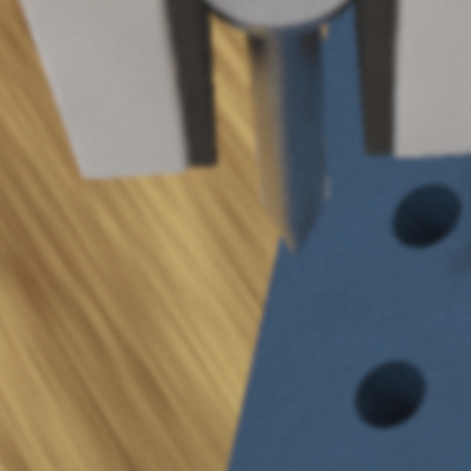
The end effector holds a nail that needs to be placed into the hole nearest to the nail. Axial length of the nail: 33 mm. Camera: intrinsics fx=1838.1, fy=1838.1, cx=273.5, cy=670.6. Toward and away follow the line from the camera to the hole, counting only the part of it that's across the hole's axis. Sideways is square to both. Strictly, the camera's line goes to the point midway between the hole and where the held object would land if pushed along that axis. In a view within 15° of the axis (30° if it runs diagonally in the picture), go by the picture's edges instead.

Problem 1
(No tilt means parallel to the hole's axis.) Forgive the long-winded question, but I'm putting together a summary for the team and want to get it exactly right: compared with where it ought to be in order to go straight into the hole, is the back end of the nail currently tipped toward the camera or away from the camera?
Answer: Toward
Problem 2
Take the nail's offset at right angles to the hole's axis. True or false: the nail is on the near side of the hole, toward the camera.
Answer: False
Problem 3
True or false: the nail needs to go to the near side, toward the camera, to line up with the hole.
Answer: True
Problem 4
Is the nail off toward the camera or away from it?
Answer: away
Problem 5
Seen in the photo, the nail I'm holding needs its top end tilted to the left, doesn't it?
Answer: Yes
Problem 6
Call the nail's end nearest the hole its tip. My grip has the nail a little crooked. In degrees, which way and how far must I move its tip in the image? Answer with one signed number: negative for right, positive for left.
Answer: -17.3°
